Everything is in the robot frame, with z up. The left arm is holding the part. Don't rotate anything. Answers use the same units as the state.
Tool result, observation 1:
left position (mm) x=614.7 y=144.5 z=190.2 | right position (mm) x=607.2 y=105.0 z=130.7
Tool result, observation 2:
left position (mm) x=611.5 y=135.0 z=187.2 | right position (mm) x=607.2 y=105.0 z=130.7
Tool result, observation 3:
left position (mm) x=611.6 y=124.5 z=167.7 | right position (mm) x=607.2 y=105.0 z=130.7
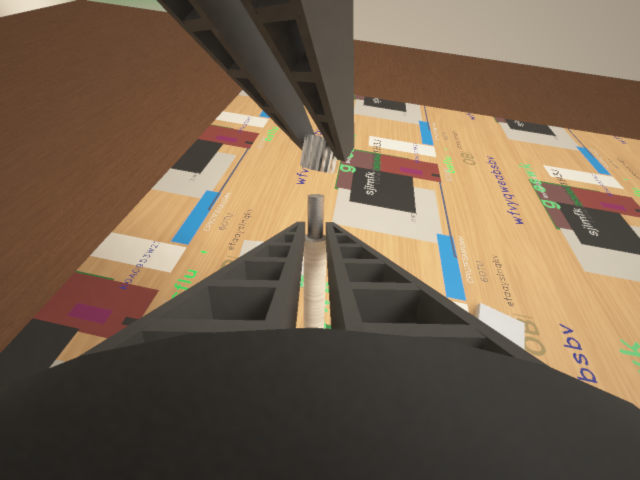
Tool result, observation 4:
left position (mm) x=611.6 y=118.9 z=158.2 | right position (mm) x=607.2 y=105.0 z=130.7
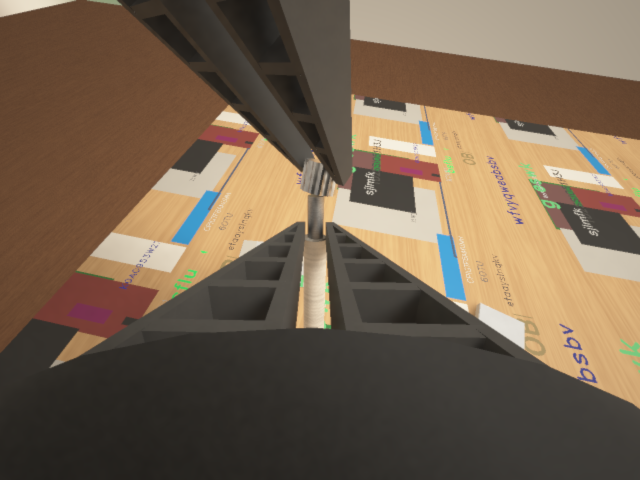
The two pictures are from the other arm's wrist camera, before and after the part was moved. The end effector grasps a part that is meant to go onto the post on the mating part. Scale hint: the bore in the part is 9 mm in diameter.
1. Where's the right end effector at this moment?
x=607.2 y=105.0 z=130.7
